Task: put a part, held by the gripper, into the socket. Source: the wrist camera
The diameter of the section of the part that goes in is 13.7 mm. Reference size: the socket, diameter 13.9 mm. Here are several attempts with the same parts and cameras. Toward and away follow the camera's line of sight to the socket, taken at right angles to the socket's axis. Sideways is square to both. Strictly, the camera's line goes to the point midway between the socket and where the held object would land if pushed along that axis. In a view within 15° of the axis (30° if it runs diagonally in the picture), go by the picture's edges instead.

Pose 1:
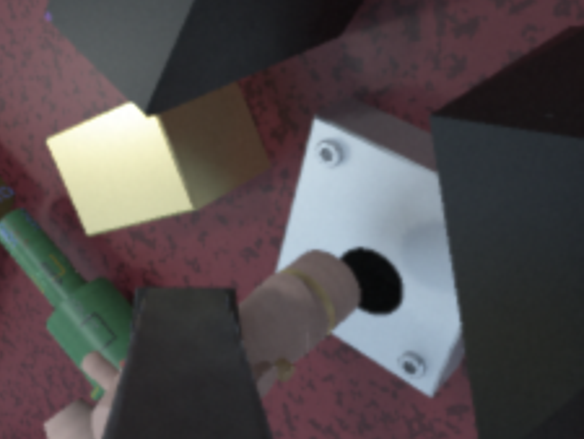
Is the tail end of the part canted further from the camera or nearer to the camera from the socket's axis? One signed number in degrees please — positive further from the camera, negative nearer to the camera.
7

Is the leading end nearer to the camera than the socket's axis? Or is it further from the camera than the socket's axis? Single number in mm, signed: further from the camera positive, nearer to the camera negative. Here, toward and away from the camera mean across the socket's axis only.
-4

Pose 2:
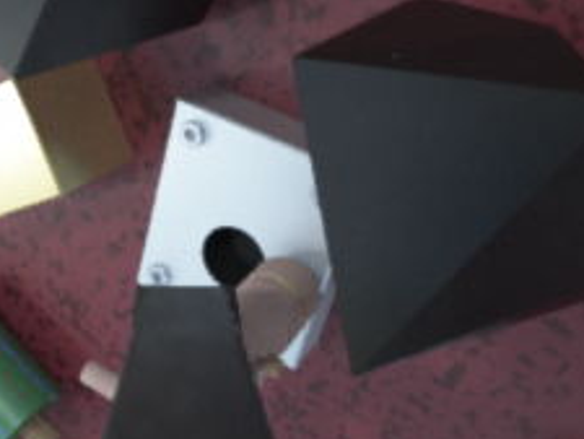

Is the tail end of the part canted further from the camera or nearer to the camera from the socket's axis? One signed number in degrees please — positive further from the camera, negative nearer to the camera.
2

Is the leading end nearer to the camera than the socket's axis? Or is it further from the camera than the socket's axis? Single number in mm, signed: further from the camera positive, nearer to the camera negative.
-7

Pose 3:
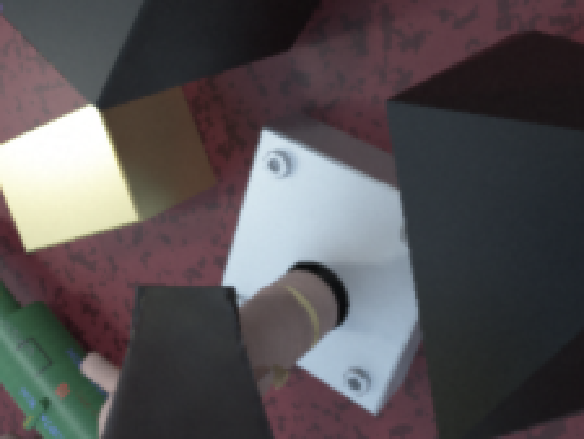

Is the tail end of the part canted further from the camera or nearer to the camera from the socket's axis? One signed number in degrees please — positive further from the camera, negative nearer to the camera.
0

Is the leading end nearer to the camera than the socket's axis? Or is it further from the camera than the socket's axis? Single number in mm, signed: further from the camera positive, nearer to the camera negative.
0

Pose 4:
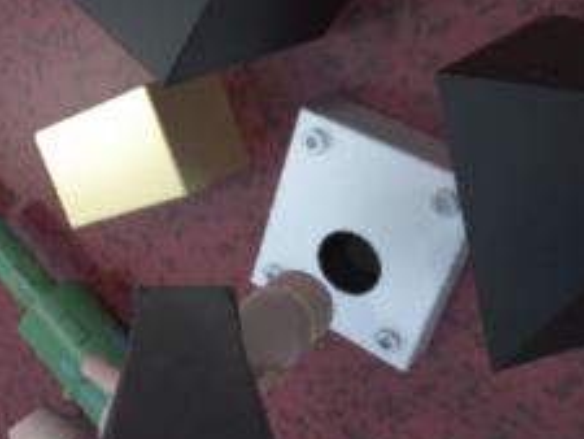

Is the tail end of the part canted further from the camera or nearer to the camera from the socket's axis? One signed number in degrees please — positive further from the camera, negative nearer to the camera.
0

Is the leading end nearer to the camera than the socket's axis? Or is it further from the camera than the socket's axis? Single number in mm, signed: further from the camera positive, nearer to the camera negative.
0

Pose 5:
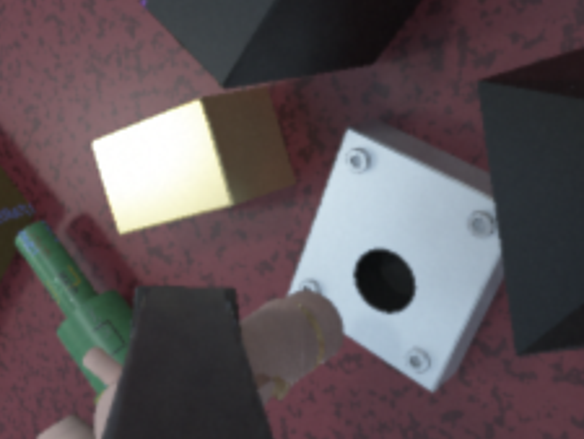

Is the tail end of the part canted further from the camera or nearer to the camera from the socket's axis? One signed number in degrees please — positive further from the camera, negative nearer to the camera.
0

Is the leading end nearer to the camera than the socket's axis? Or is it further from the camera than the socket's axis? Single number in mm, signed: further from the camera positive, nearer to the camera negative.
0
